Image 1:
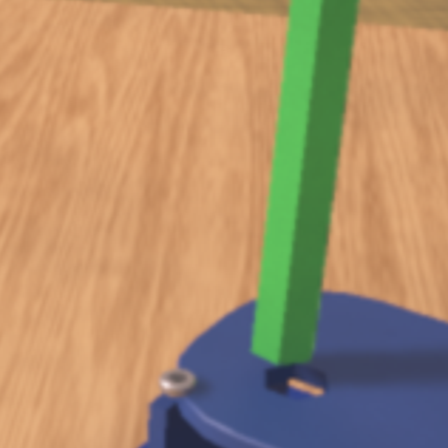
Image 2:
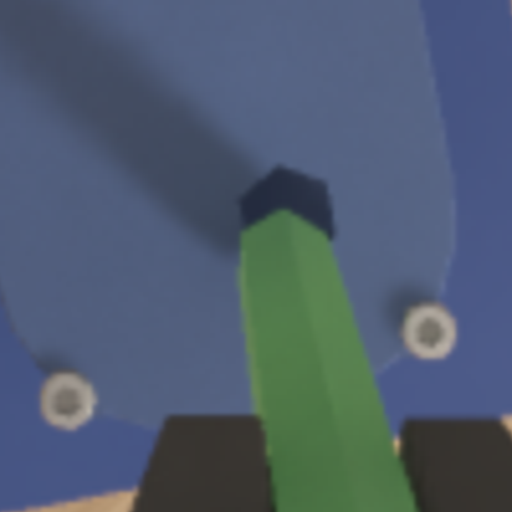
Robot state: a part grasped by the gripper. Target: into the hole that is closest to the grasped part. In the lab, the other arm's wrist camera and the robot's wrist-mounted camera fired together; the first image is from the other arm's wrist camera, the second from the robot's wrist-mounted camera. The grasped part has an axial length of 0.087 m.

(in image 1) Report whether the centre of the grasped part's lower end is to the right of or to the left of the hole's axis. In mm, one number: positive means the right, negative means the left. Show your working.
Tip at (283, 348), hole at (296, 380)
Gap along the axis ≈ 3.7 mm
Pushed straight in, it lands at (281, 369)
Its miss has a component of 15.9 px to the left
Scale that way ≈ 6.72 px/mm
Offset = 15.9 / 6.72 = 2.4 mm
Final answer: -2.4
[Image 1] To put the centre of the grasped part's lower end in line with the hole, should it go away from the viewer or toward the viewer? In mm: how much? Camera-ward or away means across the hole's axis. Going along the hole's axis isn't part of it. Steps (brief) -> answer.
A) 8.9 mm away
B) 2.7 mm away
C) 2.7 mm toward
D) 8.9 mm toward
Image 1: tip at (283, 348), hole at (296, 380)
Image 2: tip at (283, 260), hole at (287, 217)
Let g be the gap along the axis, d the offset away from image 1's camera, and s the offset to the right in image 1
s ≈ -2.4 mm
In image 1 it looks 4.5 mm out along the axis: 0.85 g + 0.53 d = 4.5
In image 2 it looks -2.1 mm across the axis (right is positive): -0.98 d - 0.21 s = -2.1
Solving: g = 3.6 mm, d = 2.7 mm
Final answer: C
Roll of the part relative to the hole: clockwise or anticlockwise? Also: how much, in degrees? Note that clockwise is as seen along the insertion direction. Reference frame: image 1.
Clockwise, 11 deg
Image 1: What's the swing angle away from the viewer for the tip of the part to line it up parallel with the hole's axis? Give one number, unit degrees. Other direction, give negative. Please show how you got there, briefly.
Tip at (283, 348)
50 mm back along its center line: (322, 26)
If it were straight, that would be at (315, 29)
The difference has a component of 3.8 px away from the viewer
At about 2.32 px/mm, that's 3.8 / 2.32 = 1.6 mm
Its tail end leans asin(1.6 / 50) = 2° that way, so its tip points toward the viewer
Final answer: 2
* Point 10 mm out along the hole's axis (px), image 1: (302, 322)
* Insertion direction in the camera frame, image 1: [-0.09, 0.93, 0.36]
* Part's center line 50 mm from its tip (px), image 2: (317, 421)
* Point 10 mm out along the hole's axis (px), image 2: (296, 239)
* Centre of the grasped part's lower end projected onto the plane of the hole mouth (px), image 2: (280, 252)
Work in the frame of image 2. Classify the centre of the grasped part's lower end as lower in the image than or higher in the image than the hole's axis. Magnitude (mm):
Lower, 3.4 mm
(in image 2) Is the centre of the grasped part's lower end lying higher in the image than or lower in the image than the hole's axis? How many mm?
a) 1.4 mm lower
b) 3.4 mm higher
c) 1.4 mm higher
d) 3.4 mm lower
d
